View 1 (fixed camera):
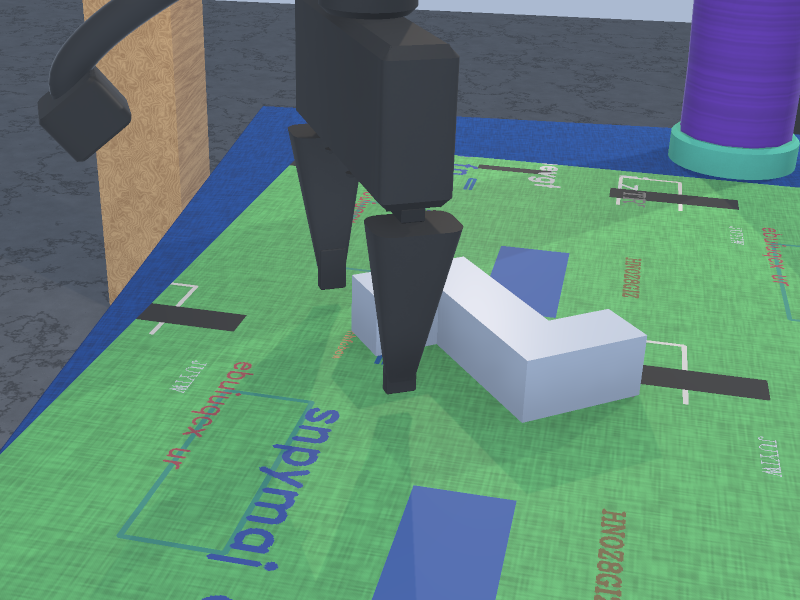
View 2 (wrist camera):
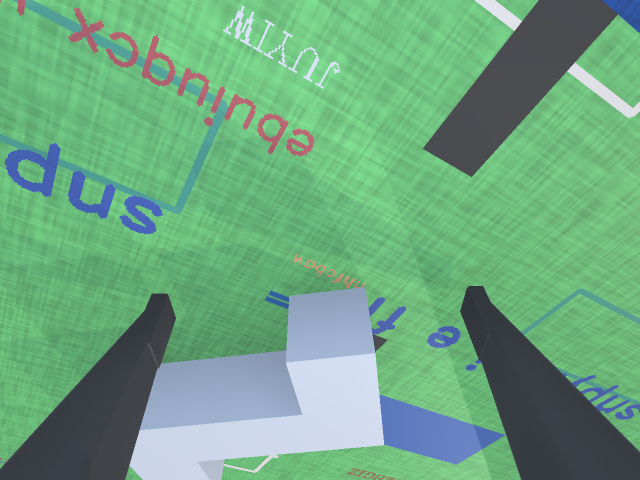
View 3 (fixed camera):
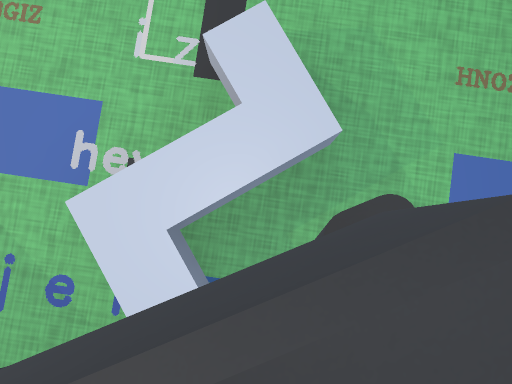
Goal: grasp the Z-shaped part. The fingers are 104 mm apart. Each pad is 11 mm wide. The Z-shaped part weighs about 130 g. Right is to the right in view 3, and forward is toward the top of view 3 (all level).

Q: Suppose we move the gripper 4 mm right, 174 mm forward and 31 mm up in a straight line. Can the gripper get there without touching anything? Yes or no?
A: No
